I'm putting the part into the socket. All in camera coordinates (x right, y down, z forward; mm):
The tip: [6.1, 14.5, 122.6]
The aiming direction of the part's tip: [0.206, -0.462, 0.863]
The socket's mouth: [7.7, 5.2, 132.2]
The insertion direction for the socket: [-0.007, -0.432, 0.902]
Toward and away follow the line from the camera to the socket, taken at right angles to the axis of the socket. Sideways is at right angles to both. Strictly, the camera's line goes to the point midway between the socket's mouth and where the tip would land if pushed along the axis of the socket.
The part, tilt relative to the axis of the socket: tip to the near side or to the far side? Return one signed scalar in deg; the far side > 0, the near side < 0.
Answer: -1
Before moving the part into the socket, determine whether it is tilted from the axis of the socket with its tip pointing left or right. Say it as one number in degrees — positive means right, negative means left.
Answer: 12
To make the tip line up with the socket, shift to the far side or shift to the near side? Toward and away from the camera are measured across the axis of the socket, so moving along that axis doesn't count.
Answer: near side
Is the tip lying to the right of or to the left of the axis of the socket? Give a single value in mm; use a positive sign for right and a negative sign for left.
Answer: -2.1
